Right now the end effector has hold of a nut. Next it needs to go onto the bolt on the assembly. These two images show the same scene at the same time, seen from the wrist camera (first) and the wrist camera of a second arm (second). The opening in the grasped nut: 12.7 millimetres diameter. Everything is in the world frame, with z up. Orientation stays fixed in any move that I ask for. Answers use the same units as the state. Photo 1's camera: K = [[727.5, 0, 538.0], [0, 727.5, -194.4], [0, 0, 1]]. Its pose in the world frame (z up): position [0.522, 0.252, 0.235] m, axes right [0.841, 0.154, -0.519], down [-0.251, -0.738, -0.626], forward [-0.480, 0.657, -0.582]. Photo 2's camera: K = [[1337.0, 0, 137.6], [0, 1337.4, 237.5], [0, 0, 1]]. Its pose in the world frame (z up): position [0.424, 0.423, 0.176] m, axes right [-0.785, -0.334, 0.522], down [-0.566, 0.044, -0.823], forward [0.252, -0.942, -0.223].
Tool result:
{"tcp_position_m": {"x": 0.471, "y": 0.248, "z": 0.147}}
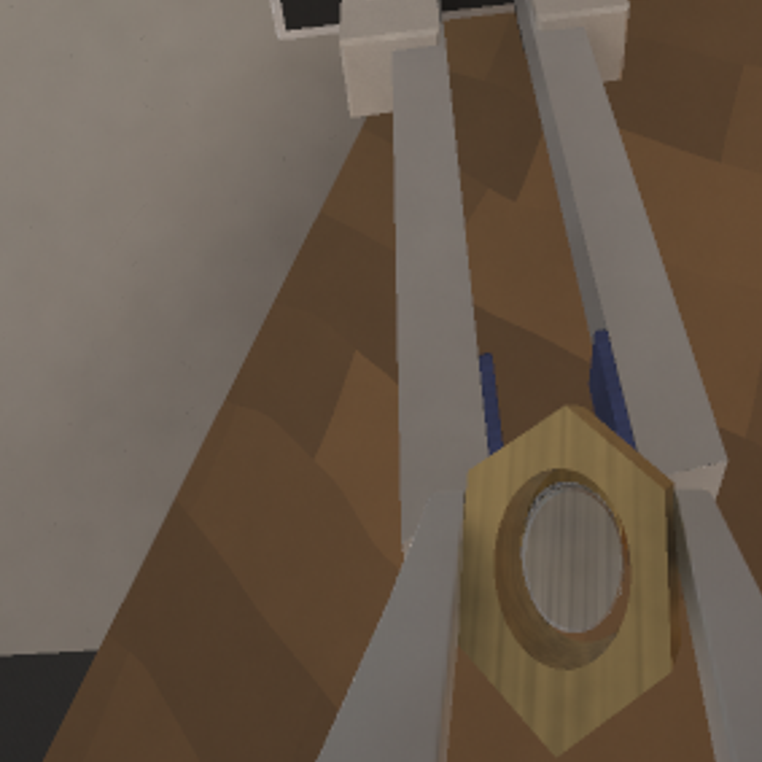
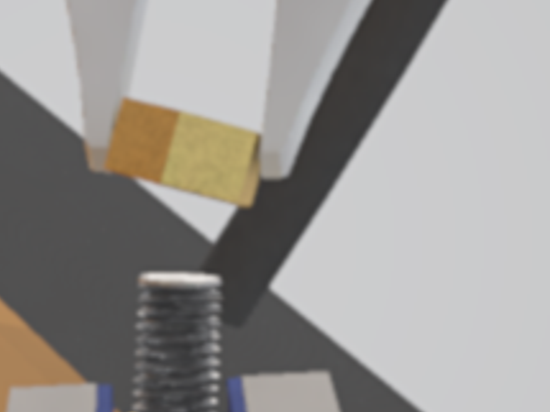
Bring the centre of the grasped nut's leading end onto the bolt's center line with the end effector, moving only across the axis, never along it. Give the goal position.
{"x": 0.471, "y": 0.246, "z": 0.147}
